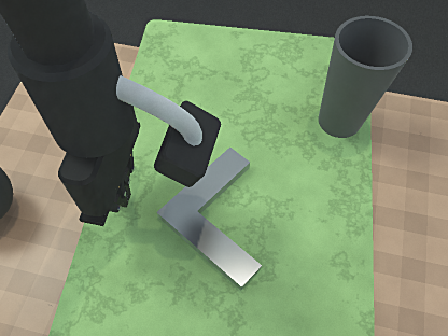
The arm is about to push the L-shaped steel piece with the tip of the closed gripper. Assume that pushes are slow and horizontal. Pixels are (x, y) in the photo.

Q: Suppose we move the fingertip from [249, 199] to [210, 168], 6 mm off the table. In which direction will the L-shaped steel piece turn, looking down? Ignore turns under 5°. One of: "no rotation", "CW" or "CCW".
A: CCW
